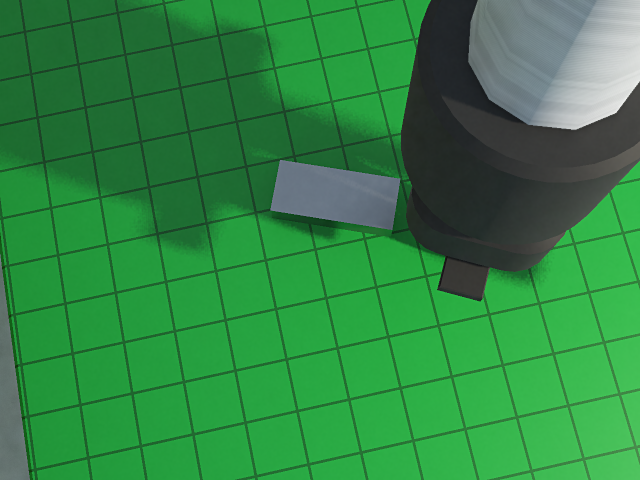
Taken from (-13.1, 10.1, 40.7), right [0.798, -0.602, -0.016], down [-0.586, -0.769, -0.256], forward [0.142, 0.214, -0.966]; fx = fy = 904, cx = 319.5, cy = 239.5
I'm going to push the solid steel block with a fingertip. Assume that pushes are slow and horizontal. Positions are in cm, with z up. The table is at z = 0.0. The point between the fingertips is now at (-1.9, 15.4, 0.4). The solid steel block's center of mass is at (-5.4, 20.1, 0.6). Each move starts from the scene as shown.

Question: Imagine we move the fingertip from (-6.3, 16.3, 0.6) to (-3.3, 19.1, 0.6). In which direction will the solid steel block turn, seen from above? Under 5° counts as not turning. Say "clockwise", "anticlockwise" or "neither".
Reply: anticlockwise

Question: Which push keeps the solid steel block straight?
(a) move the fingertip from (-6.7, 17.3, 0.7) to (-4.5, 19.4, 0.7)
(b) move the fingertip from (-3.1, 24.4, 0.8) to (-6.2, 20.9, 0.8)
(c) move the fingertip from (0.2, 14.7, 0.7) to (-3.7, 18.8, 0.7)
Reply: (c)

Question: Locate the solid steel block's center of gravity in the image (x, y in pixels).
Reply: (335, 198)

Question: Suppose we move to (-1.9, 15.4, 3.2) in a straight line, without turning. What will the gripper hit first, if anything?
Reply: Nothing
